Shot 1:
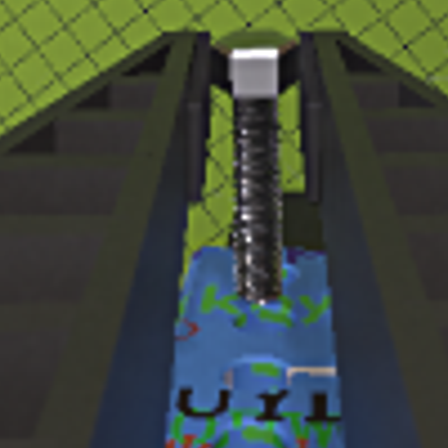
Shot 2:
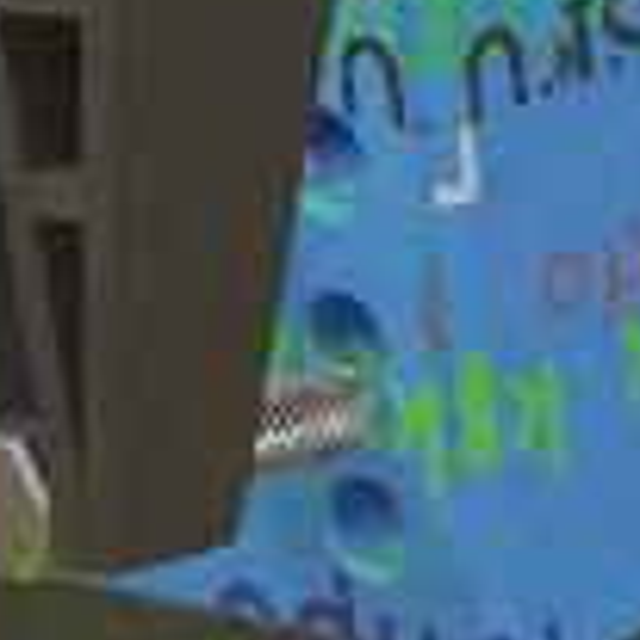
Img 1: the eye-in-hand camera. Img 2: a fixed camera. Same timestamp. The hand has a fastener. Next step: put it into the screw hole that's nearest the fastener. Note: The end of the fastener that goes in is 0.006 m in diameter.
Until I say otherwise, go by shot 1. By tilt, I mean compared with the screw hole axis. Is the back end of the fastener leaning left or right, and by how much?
Left, 1.6°

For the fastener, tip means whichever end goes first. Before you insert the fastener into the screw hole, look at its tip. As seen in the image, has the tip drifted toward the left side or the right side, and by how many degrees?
The right side, 1.6 degrees

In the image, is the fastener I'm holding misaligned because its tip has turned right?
Yes

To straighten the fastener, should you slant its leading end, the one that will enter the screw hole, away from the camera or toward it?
toward

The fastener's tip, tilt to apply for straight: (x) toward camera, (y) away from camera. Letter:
x

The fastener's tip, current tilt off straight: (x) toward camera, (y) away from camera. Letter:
y

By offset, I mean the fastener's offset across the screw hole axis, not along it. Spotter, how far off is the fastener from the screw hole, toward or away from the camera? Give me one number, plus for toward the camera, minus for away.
-4 mm
